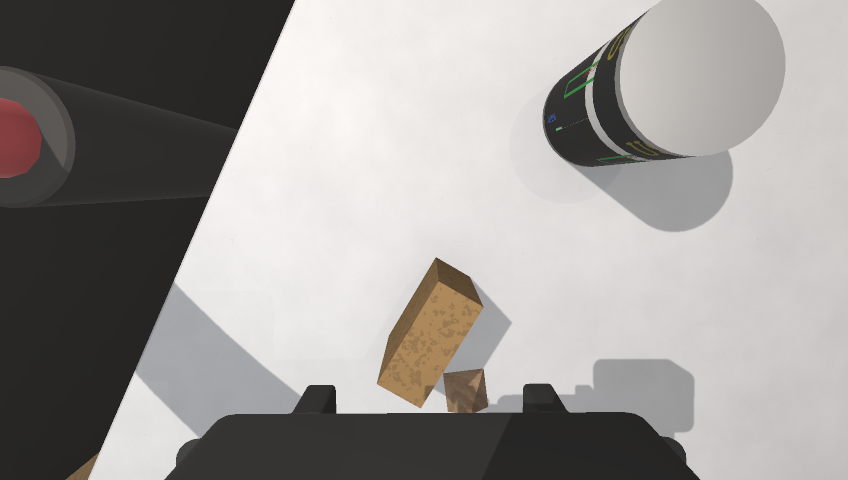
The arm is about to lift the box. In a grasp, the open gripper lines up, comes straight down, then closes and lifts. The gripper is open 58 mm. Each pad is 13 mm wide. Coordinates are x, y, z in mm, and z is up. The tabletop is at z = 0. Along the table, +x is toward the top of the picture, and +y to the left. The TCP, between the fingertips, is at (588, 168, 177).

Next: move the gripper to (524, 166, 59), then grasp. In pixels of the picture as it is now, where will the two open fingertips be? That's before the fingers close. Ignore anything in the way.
(382, 411) and (480, 410)

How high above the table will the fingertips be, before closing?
59 mm

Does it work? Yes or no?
No

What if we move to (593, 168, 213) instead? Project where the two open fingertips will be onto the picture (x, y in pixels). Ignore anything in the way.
(304, 470) and (556, 469)

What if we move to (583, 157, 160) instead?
(377, 398) and (542, 397)
